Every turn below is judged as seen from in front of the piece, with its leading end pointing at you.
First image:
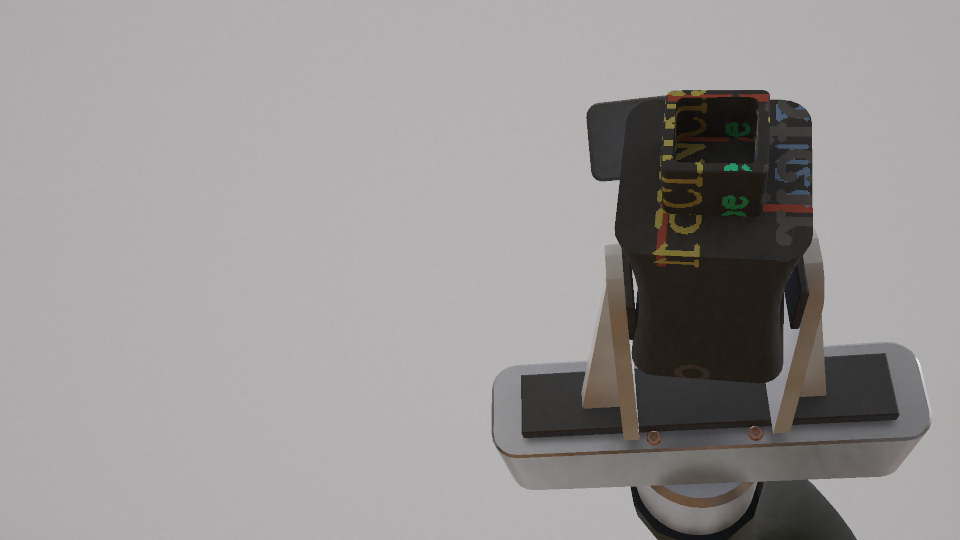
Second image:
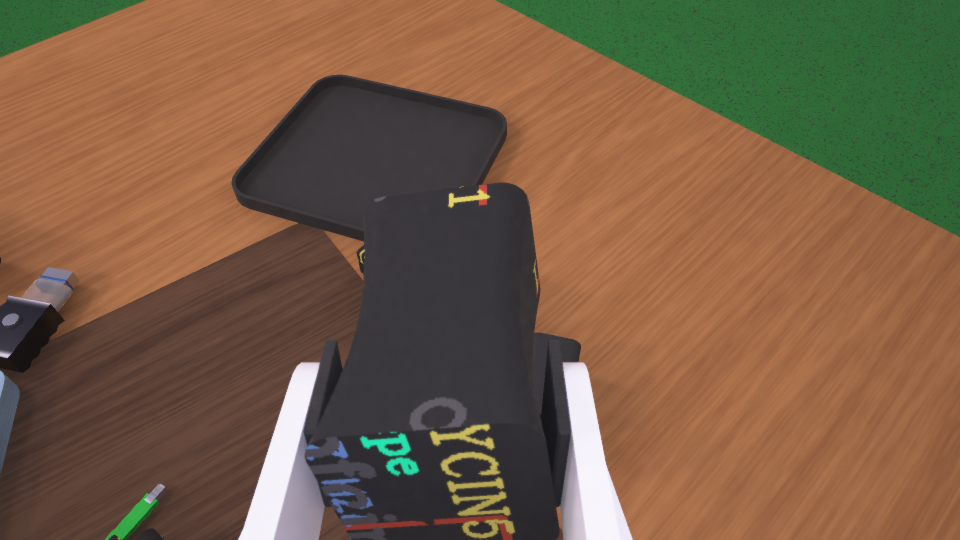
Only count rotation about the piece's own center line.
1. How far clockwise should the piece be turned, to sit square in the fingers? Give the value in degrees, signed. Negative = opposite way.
-8.8
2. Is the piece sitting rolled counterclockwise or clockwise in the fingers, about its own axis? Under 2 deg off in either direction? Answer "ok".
clockwise
